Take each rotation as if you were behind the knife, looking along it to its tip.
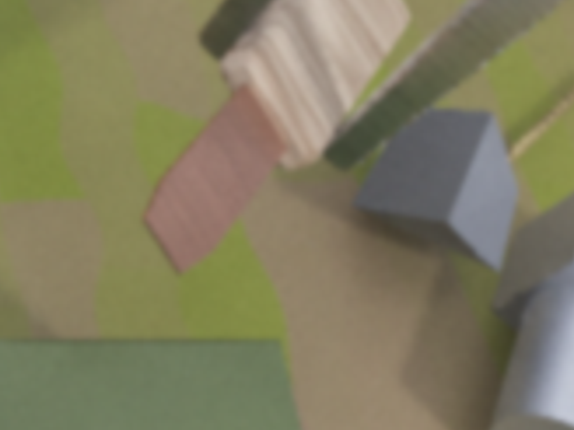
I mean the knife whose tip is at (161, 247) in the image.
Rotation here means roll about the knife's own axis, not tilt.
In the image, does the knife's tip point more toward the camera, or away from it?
toward

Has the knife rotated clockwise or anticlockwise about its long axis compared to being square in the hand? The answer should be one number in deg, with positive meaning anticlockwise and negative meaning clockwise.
19
